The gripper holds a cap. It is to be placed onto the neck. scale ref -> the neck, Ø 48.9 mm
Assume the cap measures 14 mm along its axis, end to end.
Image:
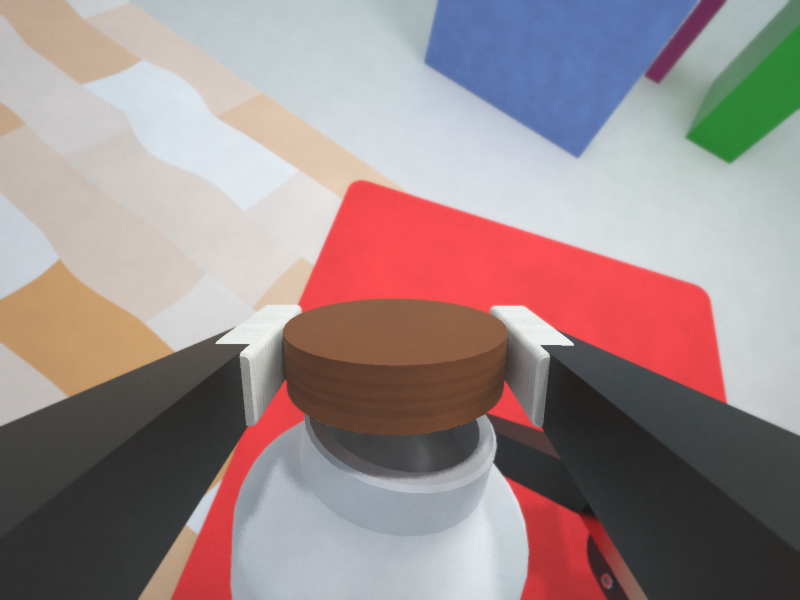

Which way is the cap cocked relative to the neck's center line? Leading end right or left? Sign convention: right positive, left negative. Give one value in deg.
9.5

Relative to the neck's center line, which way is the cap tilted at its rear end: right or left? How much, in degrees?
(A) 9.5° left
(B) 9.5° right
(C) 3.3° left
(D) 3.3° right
A

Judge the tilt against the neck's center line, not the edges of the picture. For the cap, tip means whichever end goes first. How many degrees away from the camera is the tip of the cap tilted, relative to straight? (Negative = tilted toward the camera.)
-4.2°

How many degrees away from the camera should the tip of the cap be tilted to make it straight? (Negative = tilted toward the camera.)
4.2°

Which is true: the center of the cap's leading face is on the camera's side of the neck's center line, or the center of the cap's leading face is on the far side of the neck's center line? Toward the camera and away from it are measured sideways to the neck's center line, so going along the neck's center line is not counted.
Far side

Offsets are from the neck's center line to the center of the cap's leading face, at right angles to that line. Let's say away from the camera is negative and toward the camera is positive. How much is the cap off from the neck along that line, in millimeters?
-0.8 mm

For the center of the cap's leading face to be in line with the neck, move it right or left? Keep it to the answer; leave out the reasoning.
Right

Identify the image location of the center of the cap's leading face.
(395, 375)

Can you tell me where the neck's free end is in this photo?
(402, 413)

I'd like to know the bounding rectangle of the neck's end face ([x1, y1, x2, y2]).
[309, 367, 492, 485]

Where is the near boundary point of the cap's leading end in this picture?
(379, 435)

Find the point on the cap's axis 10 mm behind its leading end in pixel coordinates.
(395, 337)

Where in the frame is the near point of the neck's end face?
(391, 482)

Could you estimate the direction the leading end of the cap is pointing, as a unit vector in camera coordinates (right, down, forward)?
[-0.01, 0.97, 0.23]

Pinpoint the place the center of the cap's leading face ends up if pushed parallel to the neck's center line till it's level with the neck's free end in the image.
(389, 409)
